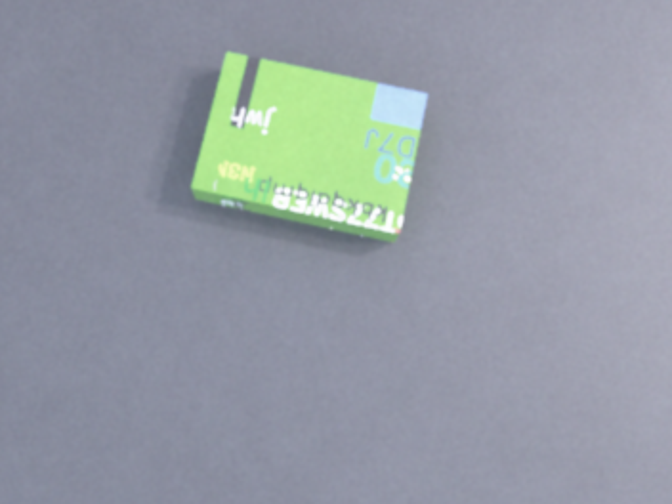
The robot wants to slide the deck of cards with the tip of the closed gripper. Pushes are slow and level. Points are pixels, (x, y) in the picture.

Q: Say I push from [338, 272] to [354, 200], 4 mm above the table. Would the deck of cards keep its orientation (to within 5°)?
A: No.
